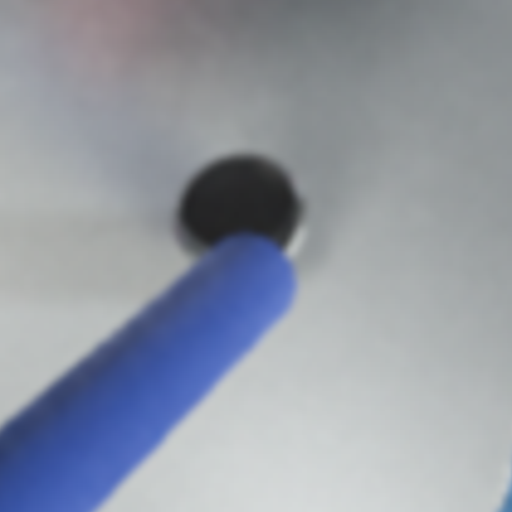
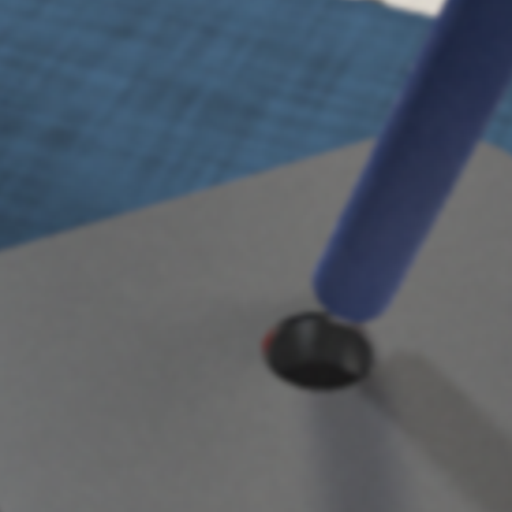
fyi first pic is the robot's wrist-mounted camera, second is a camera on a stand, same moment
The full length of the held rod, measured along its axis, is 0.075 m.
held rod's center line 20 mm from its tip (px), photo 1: [171, 354]
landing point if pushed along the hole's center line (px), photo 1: [242, 257]
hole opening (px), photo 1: [240, 217]
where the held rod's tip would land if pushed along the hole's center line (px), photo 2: [349, 335]
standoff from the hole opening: 6.4 mm
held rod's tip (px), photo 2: [353, 285]
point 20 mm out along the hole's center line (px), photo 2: [332, 189]
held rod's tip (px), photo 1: [248, 282]
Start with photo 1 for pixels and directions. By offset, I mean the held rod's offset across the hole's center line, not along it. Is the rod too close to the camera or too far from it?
Too far
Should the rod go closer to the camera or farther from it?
Closer
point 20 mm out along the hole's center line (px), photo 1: [263, 296]
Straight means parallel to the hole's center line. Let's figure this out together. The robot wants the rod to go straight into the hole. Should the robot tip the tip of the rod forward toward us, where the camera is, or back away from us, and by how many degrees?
Forward toward us, 9.1 degrees.
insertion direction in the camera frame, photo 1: [0.00, -0.39, 0.92]
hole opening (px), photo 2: [320, 350]
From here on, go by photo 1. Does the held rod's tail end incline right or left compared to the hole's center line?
left
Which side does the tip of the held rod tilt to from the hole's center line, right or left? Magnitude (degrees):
right, 20.3 degrees
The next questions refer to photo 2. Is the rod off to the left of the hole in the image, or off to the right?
It's off to the right.
